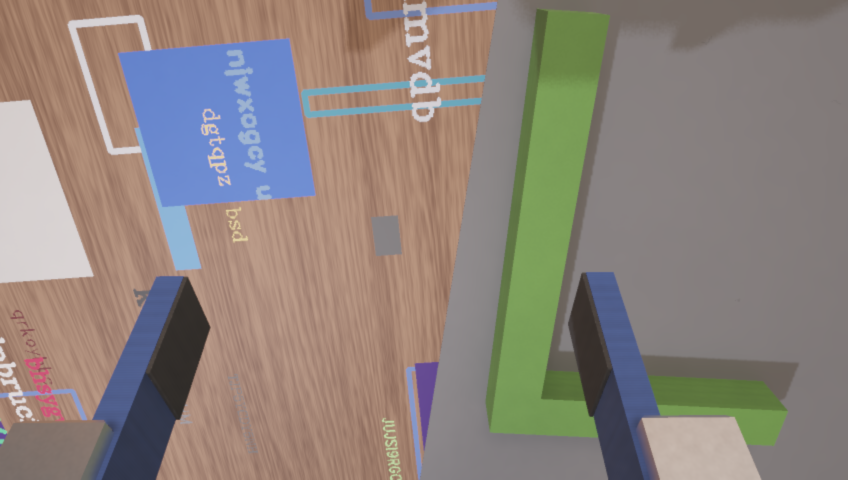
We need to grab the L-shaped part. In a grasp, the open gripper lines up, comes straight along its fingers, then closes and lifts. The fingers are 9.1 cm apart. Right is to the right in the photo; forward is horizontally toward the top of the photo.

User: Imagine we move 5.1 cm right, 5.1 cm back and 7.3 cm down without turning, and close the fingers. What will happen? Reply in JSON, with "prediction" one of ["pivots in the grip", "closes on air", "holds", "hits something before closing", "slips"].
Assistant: {"prediction": "holds"}
